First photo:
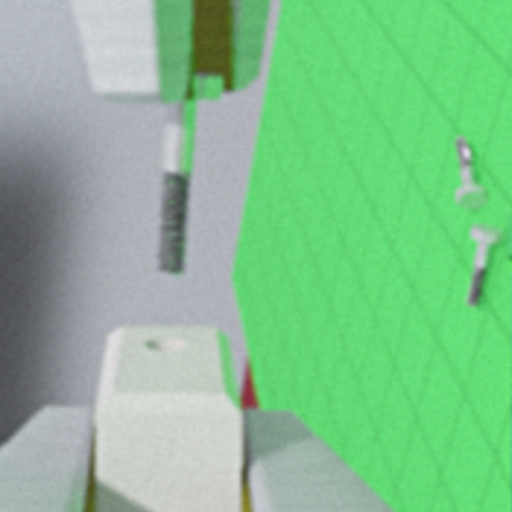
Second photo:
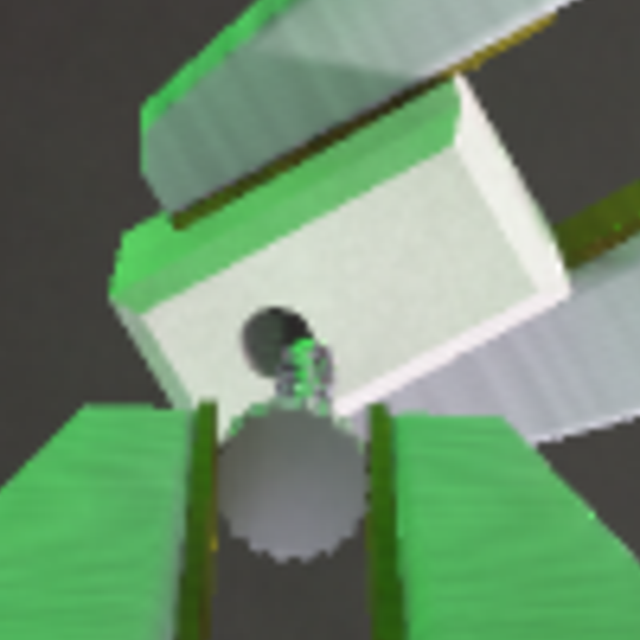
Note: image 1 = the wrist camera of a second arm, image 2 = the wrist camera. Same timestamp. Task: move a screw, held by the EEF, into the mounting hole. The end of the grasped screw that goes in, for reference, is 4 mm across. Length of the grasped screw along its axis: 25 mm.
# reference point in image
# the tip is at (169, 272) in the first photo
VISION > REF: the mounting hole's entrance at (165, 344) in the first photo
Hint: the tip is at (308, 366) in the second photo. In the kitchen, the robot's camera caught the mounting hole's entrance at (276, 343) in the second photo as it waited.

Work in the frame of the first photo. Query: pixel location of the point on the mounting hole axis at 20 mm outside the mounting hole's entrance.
(166, 192)
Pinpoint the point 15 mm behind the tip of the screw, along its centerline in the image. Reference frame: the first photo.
(177, 154)
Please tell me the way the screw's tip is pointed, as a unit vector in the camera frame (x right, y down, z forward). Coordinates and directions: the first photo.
[-0.06, 0.99, 0.15]
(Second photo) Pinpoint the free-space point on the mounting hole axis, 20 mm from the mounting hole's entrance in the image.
(273, 441)
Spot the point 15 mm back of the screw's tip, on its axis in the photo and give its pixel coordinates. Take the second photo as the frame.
(298, 432)
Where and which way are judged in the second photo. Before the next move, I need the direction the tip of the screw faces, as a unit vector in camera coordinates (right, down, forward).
[0.11, -0.10, 0.99]
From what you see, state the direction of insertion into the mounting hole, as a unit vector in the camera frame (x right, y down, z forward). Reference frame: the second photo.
[0.06, -0.15, 0.99]
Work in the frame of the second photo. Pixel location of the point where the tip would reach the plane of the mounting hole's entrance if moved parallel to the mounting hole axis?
(308, 319)
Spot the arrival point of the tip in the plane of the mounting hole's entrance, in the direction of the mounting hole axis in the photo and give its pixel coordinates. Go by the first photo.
(169, 351)
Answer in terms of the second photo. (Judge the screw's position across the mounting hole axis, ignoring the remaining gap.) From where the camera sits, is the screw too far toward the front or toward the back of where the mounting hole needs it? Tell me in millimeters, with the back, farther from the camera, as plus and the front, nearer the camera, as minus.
-1.9 mm
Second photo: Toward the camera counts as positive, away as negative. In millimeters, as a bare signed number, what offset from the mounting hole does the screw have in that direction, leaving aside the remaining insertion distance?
1.9
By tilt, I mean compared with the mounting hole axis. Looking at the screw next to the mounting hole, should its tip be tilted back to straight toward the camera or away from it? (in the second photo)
Its tip should be tilted back toward the camera.
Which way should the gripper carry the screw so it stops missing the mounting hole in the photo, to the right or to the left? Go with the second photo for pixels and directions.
It should carry it to the left.
